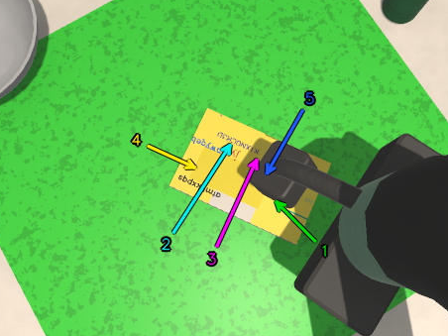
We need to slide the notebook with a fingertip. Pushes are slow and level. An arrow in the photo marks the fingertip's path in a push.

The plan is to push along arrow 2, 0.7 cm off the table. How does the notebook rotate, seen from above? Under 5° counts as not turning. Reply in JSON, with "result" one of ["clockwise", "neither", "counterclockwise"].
{"result": "clockwise"}

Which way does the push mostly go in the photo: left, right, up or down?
up
